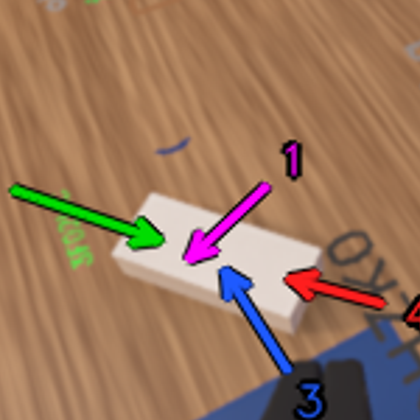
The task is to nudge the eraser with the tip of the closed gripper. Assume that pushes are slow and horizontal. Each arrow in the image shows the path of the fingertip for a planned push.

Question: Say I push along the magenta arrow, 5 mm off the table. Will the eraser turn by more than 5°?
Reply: Yes
